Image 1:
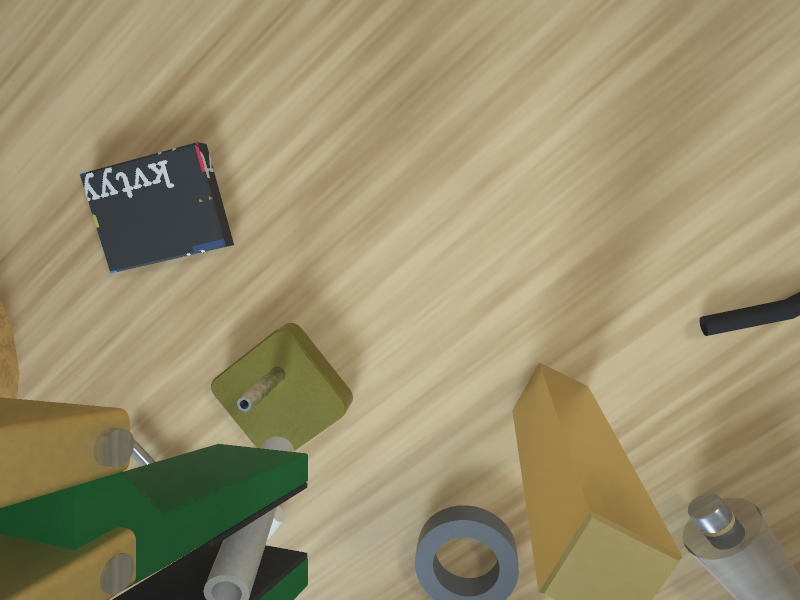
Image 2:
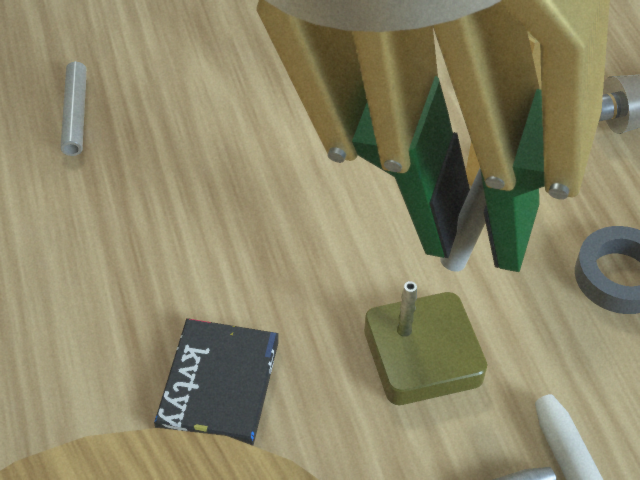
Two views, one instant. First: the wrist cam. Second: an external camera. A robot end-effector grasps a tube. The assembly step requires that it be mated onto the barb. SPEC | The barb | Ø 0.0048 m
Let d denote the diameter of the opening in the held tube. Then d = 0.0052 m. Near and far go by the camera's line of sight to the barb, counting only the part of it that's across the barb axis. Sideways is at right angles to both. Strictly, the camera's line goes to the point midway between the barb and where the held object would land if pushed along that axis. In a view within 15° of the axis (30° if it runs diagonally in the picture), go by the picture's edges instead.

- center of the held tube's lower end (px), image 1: [277, 449]
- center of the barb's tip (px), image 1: [244, 404]
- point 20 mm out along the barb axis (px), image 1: [205, 439]
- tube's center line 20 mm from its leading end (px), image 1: [257, 506]
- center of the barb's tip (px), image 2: [410, 286]
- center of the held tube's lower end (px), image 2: [452, 262]
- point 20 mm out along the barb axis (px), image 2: [416, 245]
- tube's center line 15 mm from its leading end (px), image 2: [467, 228]
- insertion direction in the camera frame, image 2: [-0.02, 0.62, 0.79]
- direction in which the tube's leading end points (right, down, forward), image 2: [-0.21, 0.66, 0.73]
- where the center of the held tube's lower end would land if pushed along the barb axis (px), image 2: [450, 271]
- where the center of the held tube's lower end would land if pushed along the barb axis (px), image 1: [284, 441]
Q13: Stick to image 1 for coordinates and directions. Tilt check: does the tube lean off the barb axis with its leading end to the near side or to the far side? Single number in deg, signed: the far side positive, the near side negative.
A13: -1
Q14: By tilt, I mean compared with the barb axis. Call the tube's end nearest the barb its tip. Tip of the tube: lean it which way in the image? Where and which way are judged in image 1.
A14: Right
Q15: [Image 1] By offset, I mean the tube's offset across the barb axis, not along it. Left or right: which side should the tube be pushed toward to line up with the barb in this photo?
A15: left
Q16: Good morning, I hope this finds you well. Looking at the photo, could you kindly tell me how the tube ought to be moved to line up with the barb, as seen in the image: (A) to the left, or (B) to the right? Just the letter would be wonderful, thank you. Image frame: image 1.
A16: A
